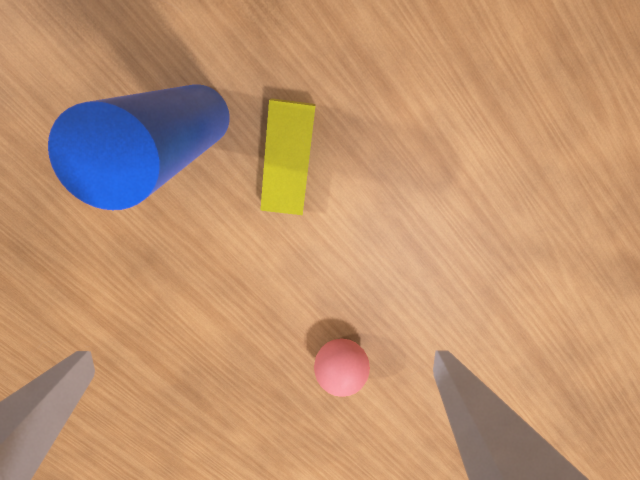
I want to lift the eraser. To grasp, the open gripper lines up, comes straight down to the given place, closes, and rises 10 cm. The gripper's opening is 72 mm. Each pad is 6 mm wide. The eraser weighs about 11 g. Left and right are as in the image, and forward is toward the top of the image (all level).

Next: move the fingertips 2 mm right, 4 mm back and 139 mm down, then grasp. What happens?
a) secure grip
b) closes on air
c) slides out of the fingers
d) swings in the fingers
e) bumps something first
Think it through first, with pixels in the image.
Open fingertips: (225, 194) and (365, 195)
Their height above the table: 6 mm
Way in: clear.
The fingers overlap it by 6 mm from their tips.
Width at the pads: 21 mm
Once gripped, the pads press on it head-on.
Weight: about 11 g
Center of mass: (287, 158), 19 mm horizontally from the middle of where it's gripped
The pads can hold that.
Answer: a

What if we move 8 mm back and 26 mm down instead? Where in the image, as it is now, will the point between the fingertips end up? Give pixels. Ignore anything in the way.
(275, 323)
